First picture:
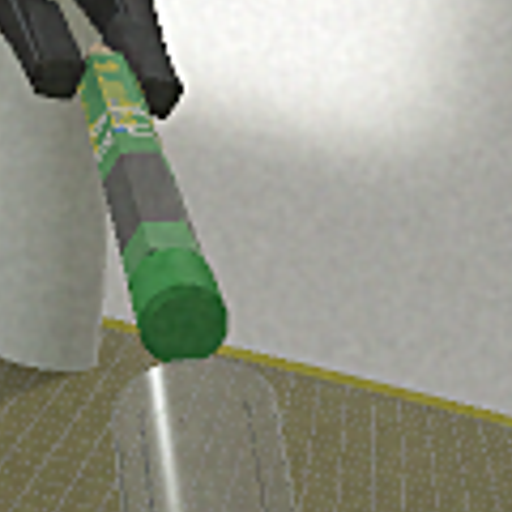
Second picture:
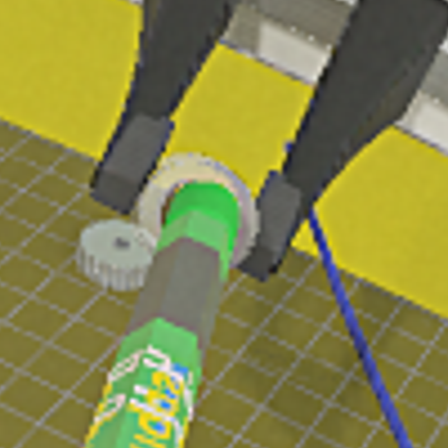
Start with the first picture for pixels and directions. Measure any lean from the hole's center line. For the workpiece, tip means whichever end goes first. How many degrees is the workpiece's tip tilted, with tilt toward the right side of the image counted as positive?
4°

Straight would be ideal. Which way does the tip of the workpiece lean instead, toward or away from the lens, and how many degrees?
Toward the lens, 22°

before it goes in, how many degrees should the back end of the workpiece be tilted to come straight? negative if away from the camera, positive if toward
+22°

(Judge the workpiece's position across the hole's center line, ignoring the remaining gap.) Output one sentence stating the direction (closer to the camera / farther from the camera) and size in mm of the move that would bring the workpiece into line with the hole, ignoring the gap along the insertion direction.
Move it 2 mm farther from the camera.
